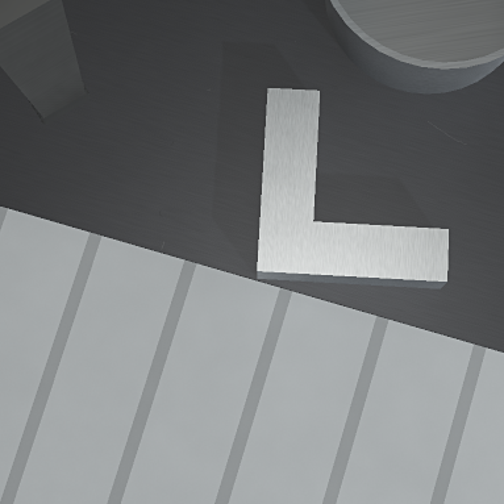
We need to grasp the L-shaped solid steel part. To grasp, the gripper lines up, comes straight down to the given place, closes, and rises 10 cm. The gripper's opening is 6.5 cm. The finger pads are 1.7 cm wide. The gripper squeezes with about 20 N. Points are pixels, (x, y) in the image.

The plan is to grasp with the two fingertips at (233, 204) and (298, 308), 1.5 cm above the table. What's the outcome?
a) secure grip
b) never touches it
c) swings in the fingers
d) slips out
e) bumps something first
d
